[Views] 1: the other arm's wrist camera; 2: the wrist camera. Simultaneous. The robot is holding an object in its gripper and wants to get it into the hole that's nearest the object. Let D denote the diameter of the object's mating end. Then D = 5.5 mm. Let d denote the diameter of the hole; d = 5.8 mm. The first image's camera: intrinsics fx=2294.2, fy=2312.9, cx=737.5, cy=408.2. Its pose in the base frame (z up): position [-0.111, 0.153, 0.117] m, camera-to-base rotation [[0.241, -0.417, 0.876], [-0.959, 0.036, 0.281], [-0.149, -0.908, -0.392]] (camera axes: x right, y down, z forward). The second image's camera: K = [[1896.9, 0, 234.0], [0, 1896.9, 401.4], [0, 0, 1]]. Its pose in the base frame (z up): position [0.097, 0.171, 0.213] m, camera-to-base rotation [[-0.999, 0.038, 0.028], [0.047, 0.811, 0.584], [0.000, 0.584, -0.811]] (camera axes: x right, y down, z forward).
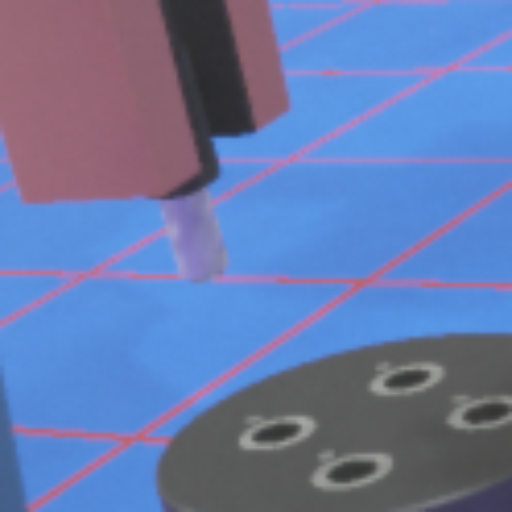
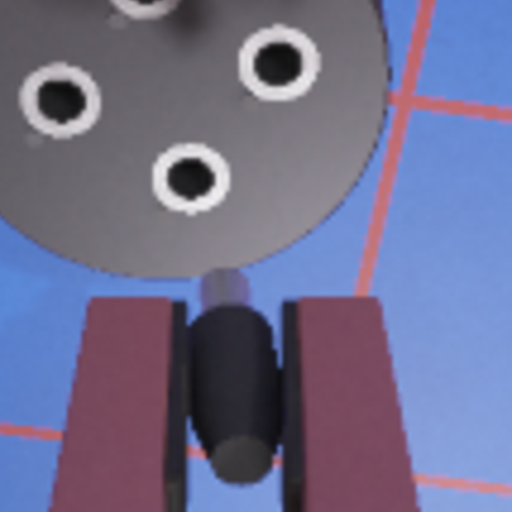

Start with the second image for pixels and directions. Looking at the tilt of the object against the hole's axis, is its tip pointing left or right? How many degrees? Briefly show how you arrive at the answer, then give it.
Tip at (224, 284)
30 mm back along its center line: (241, 453)
If it were straight, that would be at (222, 453)
The difference has a component of 18.9 px right
At about 10.53 px/mm, that's 18.9 / 10.53 = 1.8 mm
Its back end leans asin(1.8 / 30) = 3° that way, so its tip points left
Final answer: 3 degrees left

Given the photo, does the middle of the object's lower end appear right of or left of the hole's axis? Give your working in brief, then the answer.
Tip at (224, 284), hole at (190, 178)
Gap along the axis ≈ 21.0 mm
Pushed straight in, it lands at (224, 188)
Its miss has a component of 34.4 px right
Scale that way ≈ 8.58 px/mm
Offset = 34.4 / 8.58 = 4.0 mm
Final answer: right

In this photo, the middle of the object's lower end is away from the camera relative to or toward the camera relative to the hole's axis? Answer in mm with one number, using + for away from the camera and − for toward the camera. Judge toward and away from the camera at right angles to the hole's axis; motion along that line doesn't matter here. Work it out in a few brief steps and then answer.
The second image: tip at (224, 284), hole at (190, 178)
The first image: tip at (206, 275), hole at (277, 433)
Let g be the gap along the axis, d the offset away from the second image's camera, and s the offset to the right in the second image
s ≈ 4.0 mm
In the second image it looks 11.2 mm out along the axis: 0.49 g + 0.87 d - 0.02 s = 11.2
In the first image it looks 18.6 mm out along the axis: 0.93 g + 0.21 d - 0.3 s = 18.6
Solving: g = 21.0 mm, d = 1.1 mm
Final answer: 1.1

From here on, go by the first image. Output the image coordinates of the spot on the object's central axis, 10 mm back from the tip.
(182, 190)

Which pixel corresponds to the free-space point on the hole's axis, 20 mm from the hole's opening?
(236, 270)

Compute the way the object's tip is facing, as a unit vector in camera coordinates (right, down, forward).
[0.17, 0.88, 0.44]

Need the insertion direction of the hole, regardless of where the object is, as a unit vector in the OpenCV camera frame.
[0.15, 0.91, 0.39]

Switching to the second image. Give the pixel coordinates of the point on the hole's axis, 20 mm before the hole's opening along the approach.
(187, 269)

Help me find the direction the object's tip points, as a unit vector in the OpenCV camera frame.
[-0.06, -0.58, 0.81]

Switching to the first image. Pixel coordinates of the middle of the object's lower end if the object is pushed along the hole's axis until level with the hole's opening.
(251, 448)

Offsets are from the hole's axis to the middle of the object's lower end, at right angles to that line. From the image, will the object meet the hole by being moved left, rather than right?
No
